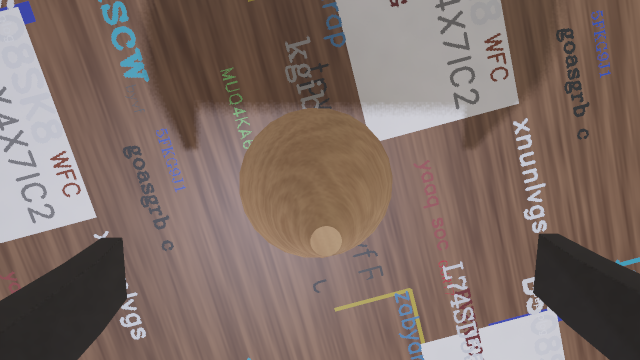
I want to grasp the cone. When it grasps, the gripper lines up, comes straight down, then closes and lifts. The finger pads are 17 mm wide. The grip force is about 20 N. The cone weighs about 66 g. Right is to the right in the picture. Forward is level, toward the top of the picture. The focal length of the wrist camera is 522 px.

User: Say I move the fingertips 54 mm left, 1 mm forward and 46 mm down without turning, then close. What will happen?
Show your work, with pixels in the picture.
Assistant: Open fingertips: (7, 217) and (326, 215)
Their height above the table: 50 mm
Way in: a finger hits the cone at (331, 226).
Answer: A finger hits the cone on the way in.
